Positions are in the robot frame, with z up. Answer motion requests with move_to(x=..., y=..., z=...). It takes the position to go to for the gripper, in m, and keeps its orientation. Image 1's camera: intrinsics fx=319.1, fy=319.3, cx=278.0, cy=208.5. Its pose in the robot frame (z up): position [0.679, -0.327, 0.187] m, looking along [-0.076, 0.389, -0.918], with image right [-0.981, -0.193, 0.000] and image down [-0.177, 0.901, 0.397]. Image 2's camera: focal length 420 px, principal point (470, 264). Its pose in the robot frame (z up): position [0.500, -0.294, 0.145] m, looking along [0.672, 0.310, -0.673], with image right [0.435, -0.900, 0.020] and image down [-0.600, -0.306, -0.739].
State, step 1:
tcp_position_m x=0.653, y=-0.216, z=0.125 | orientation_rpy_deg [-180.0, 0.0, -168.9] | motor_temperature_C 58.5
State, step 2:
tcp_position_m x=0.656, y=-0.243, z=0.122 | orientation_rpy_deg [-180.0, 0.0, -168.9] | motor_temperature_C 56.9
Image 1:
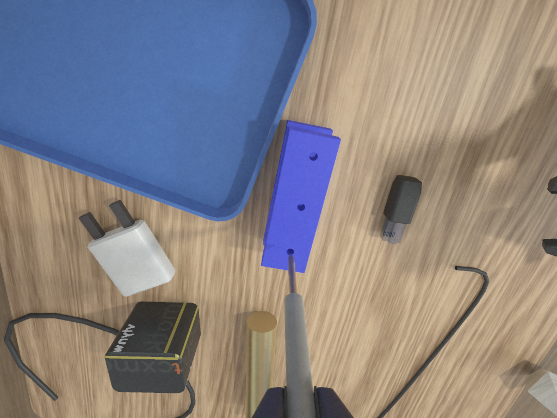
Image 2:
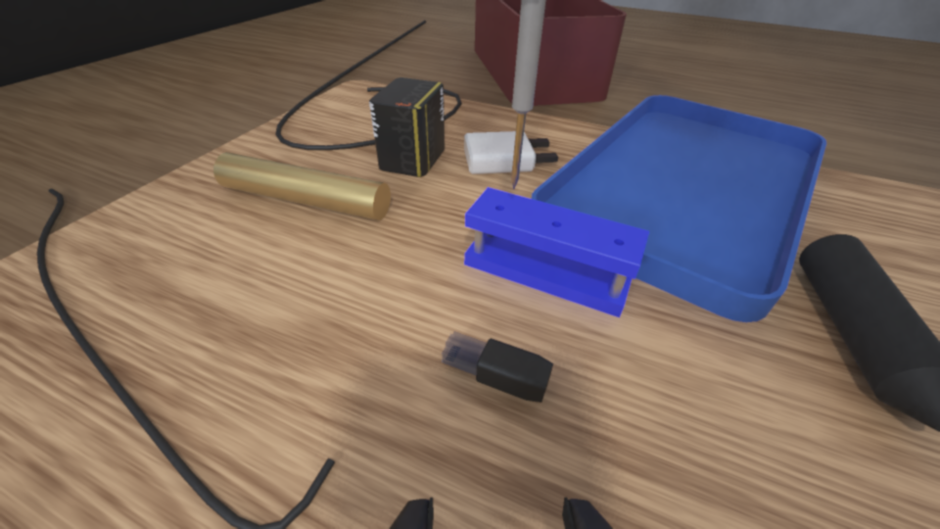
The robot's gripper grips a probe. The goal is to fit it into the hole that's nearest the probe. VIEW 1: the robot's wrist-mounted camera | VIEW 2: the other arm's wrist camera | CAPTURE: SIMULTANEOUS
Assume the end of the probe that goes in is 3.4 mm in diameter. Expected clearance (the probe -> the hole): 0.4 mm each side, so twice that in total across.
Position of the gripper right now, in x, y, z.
x=0.656, y=-0.243, z=0.122
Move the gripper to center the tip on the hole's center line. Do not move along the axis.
move_to(x=0.655, y=-0.238, z=0.122)
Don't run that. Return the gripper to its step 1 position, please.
move_to(x=0.653, y=-0.216, z=0.125)
